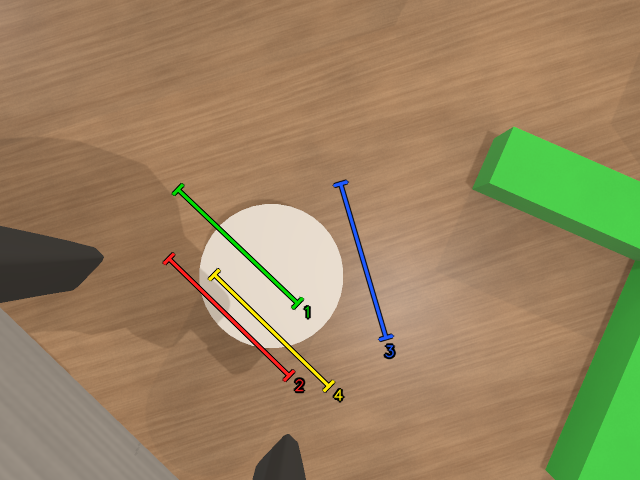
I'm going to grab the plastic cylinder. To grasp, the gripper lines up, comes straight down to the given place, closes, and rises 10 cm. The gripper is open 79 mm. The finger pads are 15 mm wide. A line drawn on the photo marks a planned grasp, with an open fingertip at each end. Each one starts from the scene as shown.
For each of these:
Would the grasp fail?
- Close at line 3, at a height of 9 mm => Yes
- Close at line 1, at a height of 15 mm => Yes
